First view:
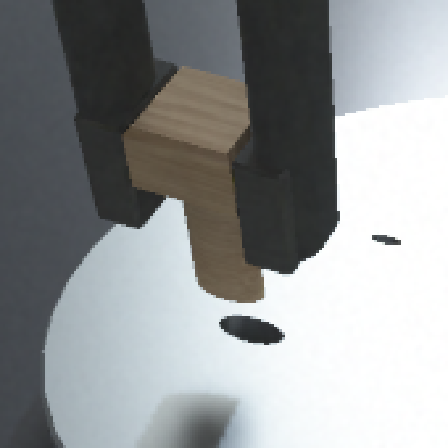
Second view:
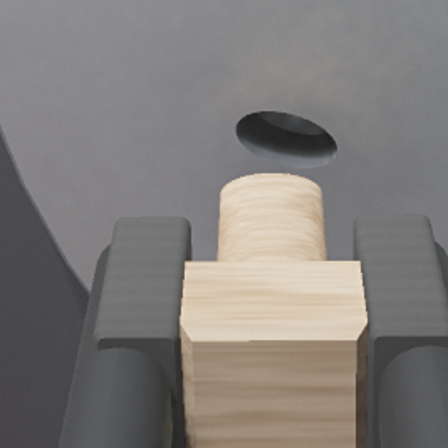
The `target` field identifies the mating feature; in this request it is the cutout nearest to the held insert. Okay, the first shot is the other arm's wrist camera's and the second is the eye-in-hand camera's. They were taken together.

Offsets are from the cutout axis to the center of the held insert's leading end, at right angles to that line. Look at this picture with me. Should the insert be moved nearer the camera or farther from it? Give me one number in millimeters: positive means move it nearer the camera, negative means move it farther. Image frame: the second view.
+3 mm
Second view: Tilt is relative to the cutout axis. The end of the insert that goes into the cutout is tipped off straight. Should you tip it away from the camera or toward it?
away
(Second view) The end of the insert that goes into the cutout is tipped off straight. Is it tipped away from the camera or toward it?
toward
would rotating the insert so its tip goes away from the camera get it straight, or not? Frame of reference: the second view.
yes
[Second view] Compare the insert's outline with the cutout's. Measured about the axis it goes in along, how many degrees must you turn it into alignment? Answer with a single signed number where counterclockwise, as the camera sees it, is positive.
-12 degrees
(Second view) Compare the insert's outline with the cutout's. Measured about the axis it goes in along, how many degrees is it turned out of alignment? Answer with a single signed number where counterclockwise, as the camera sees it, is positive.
+12 degrees
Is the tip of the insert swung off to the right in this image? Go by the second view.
No.
